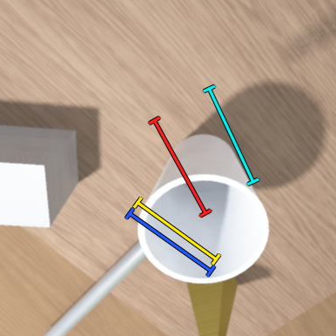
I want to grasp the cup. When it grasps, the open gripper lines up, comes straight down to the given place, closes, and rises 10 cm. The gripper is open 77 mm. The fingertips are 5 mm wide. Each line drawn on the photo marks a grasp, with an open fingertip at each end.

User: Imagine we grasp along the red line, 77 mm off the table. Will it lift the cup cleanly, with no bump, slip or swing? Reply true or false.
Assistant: true
